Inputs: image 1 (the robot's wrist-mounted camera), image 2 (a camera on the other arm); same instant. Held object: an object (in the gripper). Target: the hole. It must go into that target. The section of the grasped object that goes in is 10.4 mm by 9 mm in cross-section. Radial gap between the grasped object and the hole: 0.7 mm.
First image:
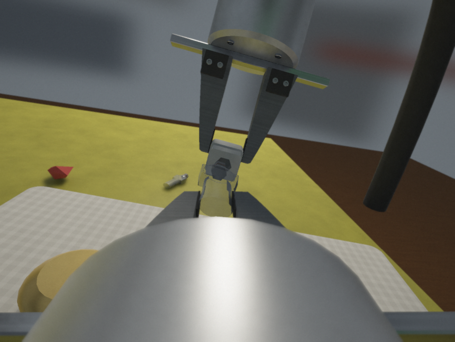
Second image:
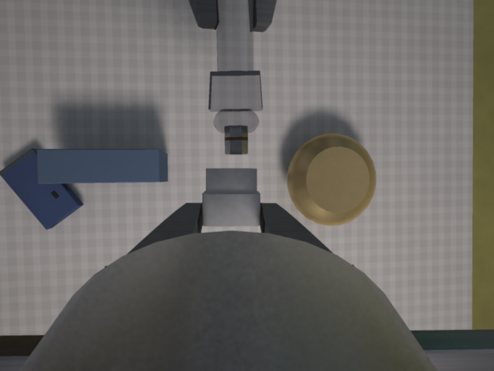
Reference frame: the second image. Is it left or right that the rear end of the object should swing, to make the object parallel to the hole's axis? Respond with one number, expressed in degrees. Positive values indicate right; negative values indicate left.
1

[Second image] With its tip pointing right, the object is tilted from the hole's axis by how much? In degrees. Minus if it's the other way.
1

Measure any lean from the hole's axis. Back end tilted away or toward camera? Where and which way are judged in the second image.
toward

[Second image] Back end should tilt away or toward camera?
away

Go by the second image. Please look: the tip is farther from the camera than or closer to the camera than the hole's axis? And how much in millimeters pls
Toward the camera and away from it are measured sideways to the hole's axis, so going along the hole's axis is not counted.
0.5 mm farther

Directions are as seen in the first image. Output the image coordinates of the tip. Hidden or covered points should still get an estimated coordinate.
(219, 168)

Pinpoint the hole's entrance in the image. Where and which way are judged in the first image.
(223, 165)

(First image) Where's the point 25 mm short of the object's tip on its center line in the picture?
(218, 179)

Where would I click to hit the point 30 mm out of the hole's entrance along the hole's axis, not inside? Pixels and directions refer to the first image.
(220, 180)

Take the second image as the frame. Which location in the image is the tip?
(236, 154)

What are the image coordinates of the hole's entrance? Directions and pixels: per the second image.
(231, 168)

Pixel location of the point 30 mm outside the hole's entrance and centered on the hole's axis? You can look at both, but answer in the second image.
(231, 100)

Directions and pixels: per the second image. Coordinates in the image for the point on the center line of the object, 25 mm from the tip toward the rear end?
(235, 96)

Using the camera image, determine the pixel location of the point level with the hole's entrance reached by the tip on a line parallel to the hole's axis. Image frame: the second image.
(236, 168)

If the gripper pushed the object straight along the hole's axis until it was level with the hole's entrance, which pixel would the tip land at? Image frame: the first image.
(219, 165)

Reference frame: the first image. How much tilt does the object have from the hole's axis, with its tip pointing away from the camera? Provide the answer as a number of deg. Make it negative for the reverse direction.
4
